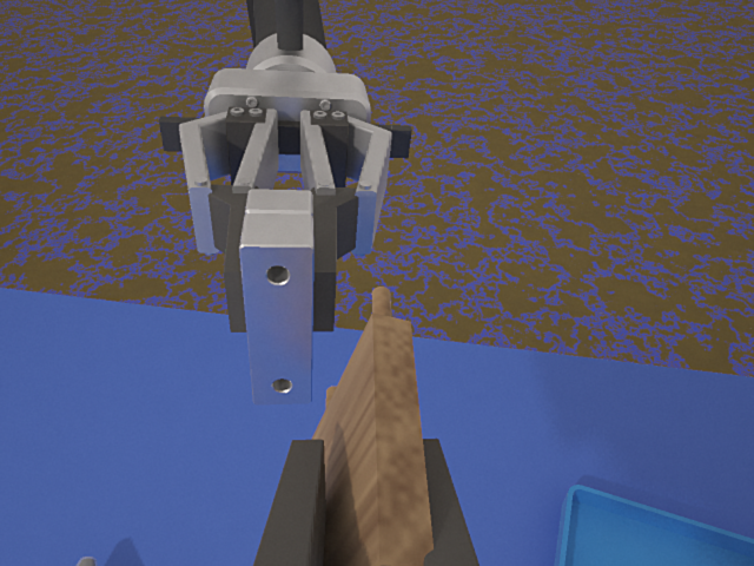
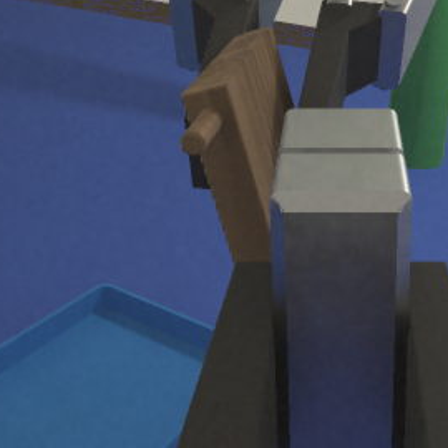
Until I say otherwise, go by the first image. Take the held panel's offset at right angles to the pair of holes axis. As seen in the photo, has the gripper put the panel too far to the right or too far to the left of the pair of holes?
It has put it too far to the right.

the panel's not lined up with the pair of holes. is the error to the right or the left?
to the right

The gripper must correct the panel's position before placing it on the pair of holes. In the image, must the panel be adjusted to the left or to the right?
To the left

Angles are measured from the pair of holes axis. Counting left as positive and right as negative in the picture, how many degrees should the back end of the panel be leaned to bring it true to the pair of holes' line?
-4.4°

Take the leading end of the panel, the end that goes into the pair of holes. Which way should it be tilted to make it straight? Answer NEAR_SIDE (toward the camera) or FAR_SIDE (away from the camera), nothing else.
FAR_SIDE

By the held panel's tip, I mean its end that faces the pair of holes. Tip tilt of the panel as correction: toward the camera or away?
As correction, the tip should be tilted 3.5° away from the camera.

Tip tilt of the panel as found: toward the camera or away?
As found, the tip is tilted 3.5° toward the camera.

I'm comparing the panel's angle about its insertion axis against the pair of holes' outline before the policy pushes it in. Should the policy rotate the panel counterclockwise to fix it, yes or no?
Yes.

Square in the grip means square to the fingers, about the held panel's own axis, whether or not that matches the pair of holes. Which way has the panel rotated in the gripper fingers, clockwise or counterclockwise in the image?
Clockwise
